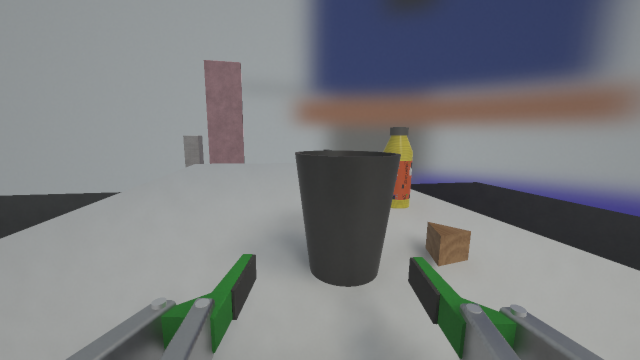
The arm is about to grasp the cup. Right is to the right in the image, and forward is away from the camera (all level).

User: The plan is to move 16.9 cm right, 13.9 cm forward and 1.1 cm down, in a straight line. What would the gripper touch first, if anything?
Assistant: The cup

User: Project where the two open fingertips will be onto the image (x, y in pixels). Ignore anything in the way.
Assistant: (446, 212) and (521, 214)

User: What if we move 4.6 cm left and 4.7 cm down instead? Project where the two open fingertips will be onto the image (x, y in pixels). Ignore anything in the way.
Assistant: (175, 345) and (318, 348)

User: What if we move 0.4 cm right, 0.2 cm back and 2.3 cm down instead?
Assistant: (263, 308) and (414, 311)
